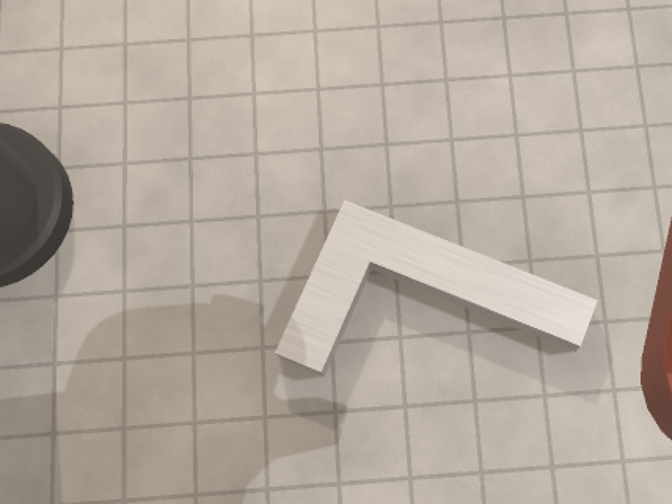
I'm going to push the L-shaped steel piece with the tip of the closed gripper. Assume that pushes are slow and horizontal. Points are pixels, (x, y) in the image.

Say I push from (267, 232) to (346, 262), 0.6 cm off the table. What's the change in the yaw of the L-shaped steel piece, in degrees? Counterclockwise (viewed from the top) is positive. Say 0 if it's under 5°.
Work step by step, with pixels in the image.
In the image, it goes mostly right.
The center of mass is at (418, 285).
The push's line passes through the center of mass.
Pushing right, through the center of mass, slides it with almost no turn.
Answer: 0
